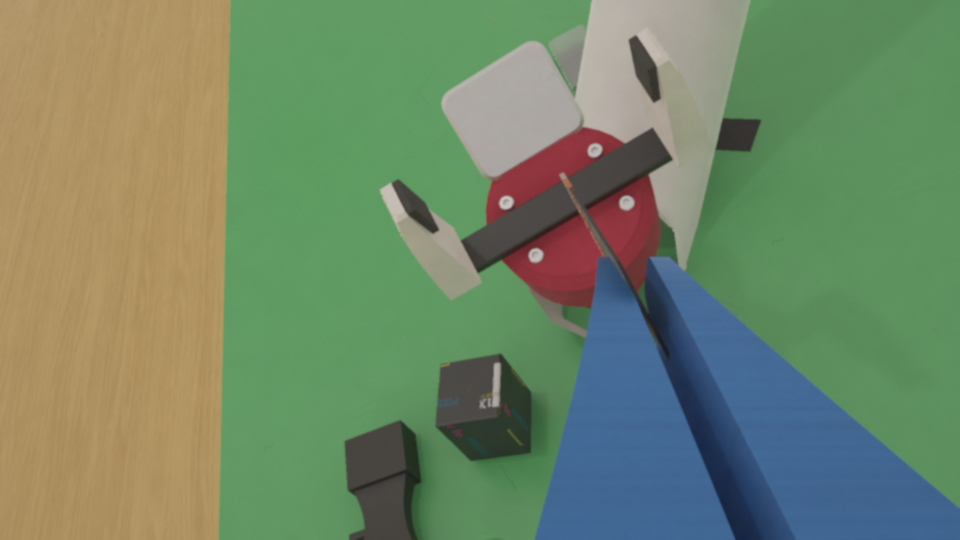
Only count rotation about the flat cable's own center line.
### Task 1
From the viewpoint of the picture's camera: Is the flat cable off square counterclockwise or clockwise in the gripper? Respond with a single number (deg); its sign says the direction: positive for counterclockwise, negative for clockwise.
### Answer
+29
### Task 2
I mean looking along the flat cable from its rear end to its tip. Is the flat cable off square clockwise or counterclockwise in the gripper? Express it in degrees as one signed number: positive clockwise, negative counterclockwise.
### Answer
-29
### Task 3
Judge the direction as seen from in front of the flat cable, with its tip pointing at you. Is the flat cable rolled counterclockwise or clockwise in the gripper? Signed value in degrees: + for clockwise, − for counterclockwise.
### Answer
+29
